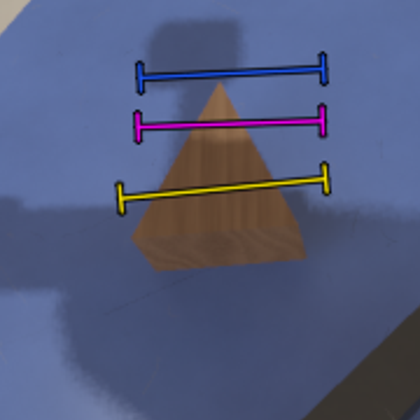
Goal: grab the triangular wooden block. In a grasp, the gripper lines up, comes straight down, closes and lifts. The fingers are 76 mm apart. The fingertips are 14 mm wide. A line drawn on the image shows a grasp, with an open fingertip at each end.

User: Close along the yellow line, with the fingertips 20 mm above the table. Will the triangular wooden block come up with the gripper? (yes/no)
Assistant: yes
